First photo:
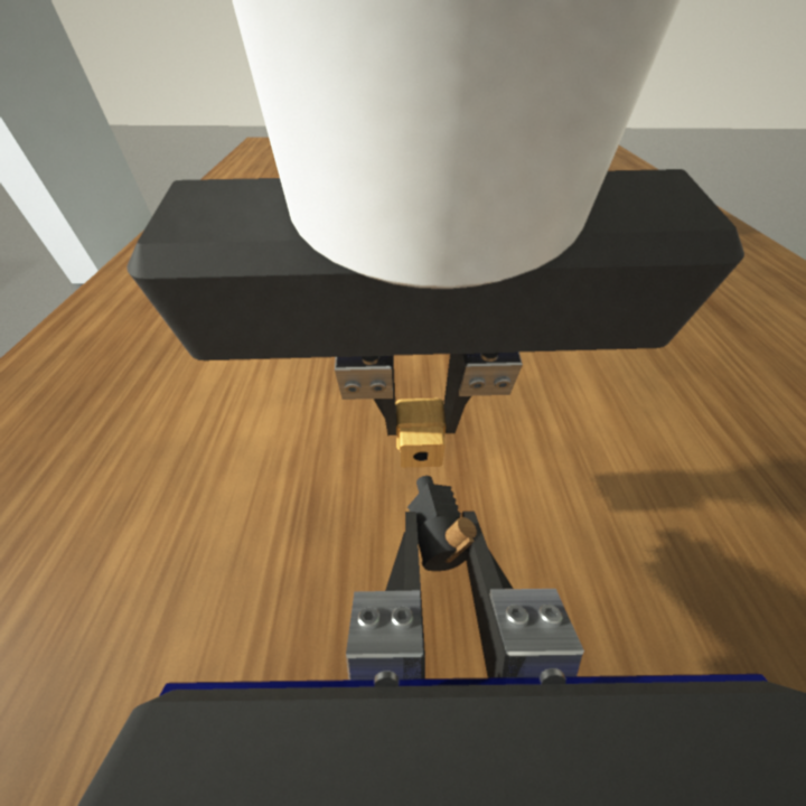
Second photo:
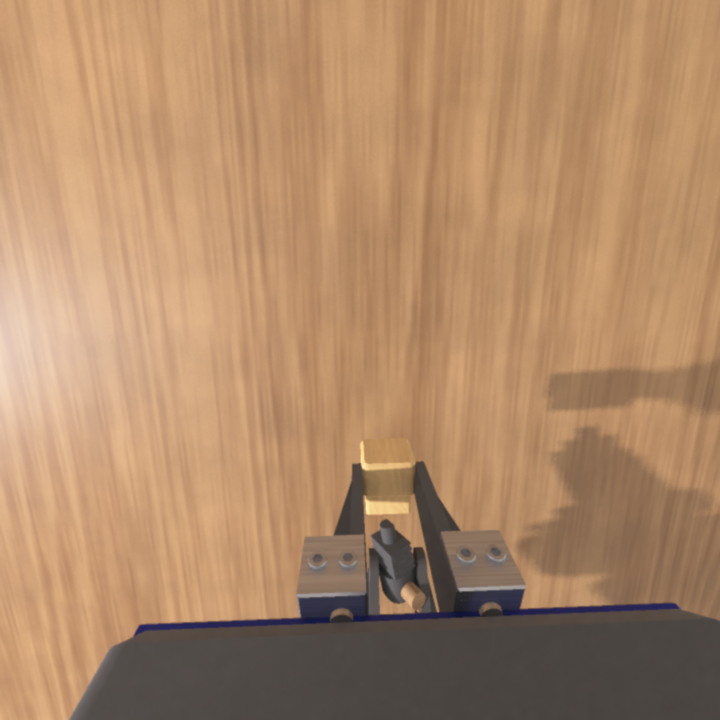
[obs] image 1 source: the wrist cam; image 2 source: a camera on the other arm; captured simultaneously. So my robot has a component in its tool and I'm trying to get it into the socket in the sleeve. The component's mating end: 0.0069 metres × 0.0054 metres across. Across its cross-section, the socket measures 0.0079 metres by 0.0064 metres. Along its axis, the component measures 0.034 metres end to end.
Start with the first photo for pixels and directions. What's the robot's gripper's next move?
Swing the component's tail end 10° left and 6° to the far side, pivoting on its tip. Roll it 29° counterclockwise, as seen from its tail end. Move the component 1.2 mm to the far side. Then guide it straight in.
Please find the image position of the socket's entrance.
(422, 456)
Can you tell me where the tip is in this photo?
(424, 480)
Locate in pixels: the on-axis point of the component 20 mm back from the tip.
(437, 525)
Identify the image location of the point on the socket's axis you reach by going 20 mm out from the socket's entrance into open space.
(425, 500)
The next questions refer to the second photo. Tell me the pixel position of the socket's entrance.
(386, 498)
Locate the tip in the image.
(386, 523)
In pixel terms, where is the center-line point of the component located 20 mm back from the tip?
(394, 562)
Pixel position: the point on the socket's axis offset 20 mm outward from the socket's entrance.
(386, 536)
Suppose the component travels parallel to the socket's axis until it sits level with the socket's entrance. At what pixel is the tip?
(387, 500)
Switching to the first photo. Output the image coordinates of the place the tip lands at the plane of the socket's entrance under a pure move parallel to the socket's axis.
(422, 454)
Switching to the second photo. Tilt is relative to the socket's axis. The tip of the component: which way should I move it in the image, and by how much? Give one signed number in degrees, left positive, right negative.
-10°
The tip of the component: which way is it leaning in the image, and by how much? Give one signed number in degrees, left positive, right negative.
10°
